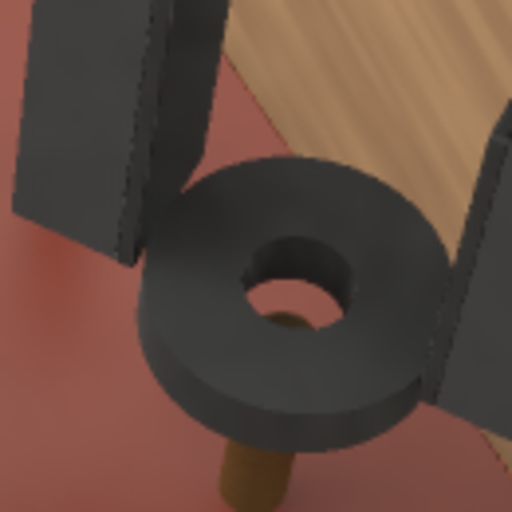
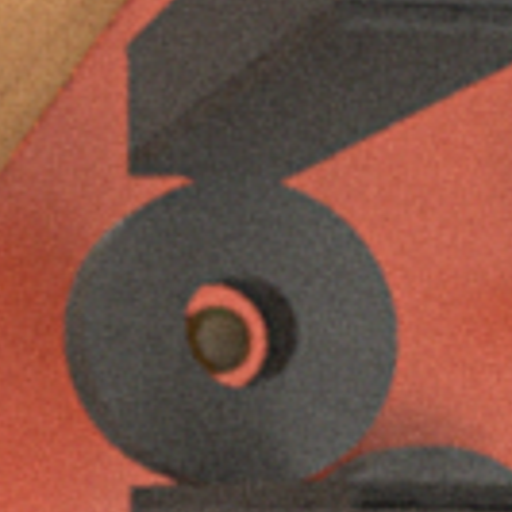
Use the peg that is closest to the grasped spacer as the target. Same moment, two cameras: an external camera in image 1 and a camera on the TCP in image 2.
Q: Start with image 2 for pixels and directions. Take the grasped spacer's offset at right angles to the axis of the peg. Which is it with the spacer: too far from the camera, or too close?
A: Too close to the camera, 1.2 mm.
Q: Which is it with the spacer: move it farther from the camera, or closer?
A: Move it farther from the camera, 1.2 mm.
